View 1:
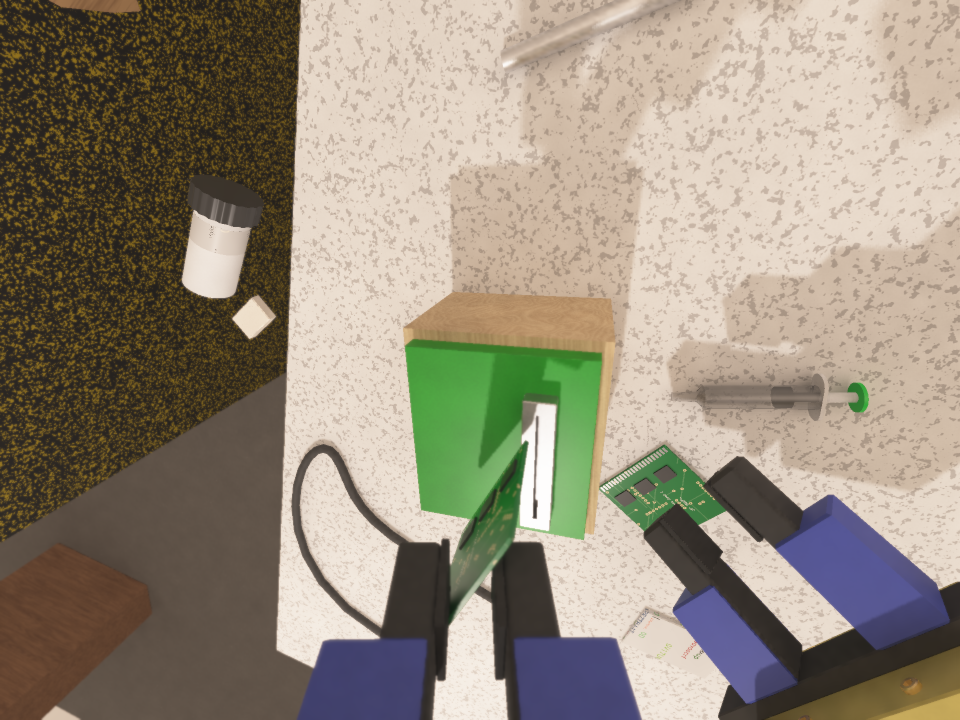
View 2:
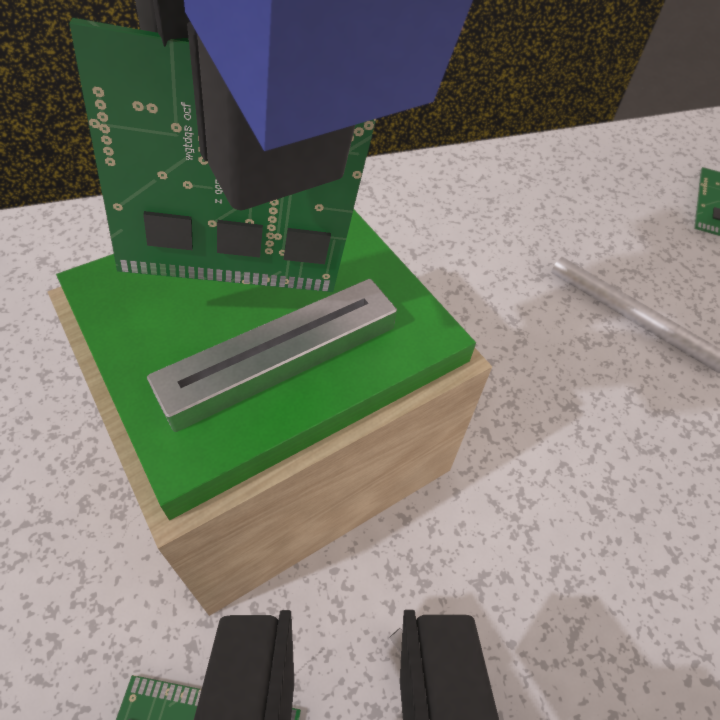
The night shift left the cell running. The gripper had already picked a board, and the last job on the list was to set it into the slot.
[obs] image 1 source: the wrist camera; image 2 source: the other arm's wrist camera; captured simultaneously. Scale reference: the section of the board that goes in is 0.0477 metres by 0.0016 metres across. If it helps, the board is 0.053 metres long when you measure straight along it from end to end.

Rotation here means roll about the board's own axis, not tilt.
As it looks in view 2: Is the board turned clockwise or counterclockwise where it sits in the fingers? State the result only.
clockwise
